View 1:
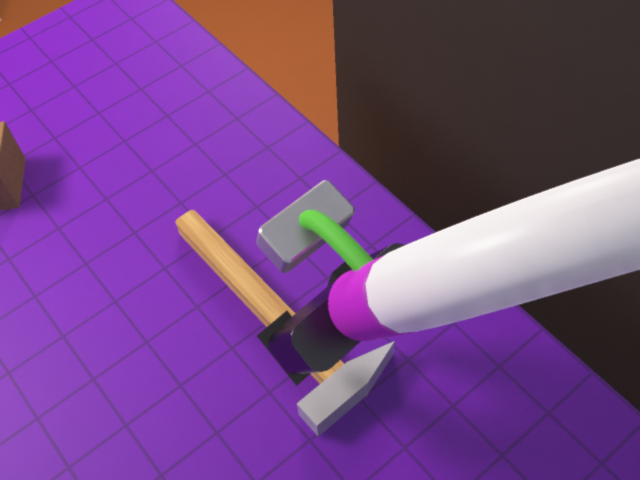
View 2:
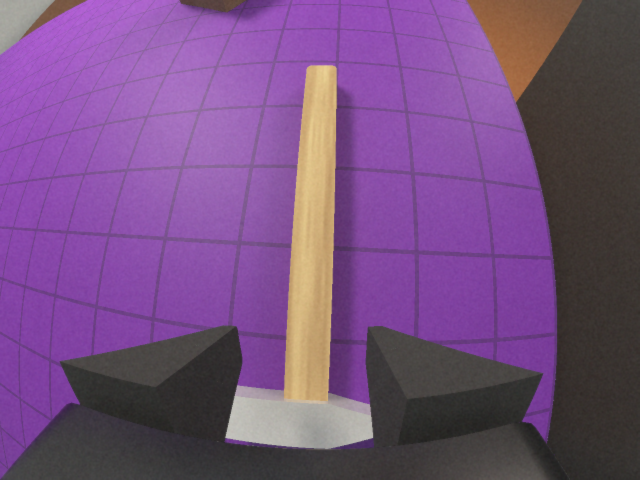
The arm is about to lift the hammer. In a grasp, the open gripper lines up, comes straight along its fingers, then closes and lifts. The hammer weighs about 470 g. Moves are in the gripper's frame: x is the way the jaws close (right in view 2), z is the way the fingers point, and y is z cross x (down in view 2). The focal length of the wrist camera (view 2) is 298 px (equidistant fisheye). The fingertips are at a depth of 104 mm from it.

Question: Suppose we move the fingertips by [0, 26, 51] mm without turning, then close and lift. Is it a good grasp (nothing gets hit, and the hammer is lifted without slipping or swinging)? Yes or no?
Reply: Yes

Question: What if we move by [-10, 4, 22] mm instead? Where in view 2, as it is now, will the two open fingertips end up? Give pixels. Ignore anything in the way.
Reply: [233, 324] and [338, 325]

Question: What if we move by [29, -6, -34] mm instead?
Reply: [313, 396] and [482, 381]

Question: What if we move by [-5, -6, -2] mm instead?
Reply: [224, 331] and [354, 333]

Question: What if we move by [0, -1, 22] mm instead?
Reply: [252, 314] and [360, 314]

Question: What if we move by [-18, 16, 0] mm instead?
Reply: [204, 371] and [318, 378]

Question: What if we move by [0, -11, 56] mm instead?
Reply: [265, 268] and [353, 267]

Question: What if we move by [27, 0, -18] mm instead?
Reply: [310, 378] and [454, 368]
